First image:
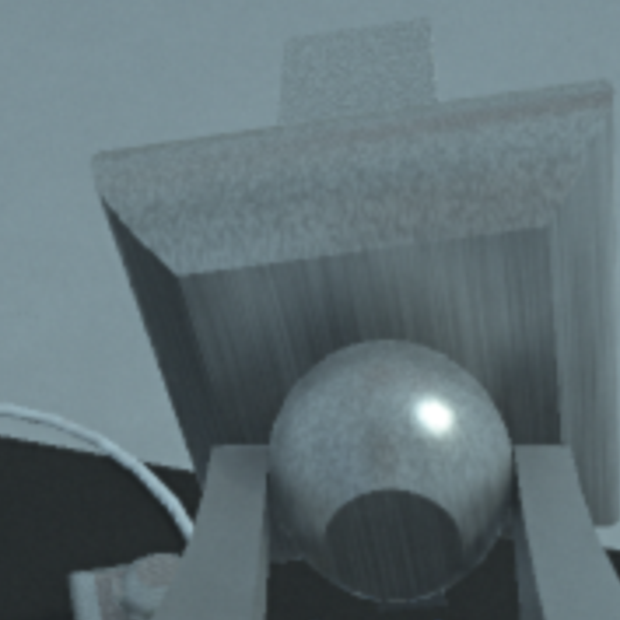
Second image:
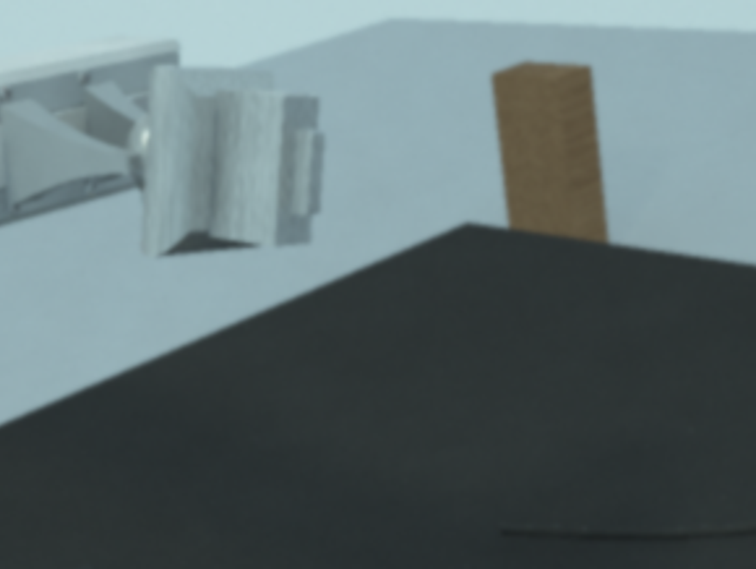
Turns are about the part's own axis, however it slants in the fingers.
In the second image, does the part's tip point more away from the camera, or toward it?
toward
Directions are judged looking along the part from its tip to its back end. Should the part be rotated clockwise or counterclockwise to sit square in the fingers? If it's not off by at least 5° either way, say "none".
counterclockwise
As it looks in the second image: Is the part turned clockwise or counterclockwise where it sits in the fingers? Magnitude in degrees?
clockwise, 9°
